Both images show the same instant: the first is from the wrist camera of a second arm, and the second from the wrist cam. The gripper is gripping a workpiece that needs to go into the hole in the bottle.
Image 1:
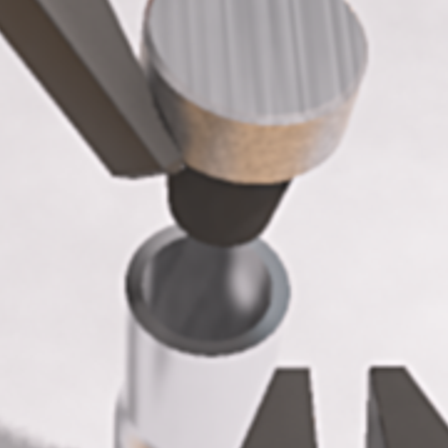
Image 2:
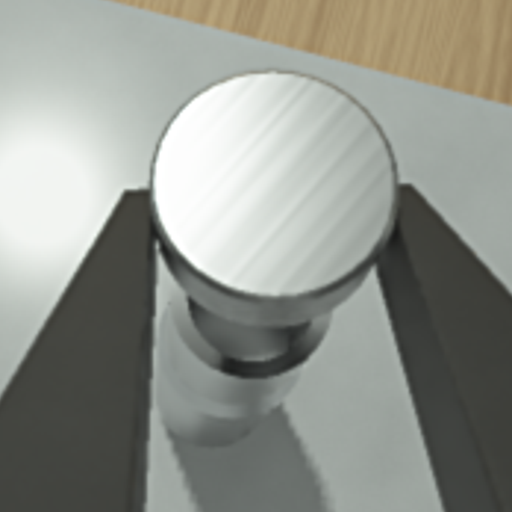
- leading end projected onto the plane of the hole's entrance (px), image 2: (246, 297)
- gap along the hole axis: 23.1 mm
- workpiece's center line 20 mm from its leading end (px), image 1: (237, 122)
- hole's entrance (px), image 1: (208, 286)
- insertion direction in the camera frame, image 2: [-0.03, 0.23, 0.97]
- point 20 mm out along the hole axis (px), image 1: (215, 218)

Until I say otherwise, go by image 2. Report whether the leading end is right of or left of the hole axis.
left

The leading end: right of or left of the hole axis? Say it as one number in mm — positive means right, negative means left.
-1.0

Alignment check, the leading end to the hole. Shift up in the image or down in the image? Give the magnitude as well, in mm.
0.1 mm up
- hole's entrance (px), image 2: (251, 296)
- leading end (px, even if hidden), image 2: (259, 266)

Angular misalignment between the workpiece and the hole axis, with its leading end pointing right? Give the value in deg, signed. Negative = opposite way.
3

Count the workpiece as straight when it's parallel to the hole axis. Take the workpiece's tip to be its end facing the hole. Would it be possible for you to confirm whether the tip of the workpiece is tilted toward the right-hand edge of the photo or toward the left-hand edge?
It is tilted toward the right-hand edge.
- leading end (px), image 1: (220, 203)

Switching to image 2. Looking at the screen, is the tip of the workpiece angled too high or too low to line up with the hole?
Too low

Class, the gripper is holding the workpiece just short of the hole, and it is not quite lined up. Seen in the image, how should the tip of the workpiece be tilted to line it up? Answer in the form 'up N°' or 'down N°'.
up 3°
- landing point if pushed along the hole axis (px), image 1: (211, 283)
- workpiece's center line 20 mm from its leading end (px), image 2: (266, 227)
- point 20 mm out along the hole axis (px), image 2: (263, 271)
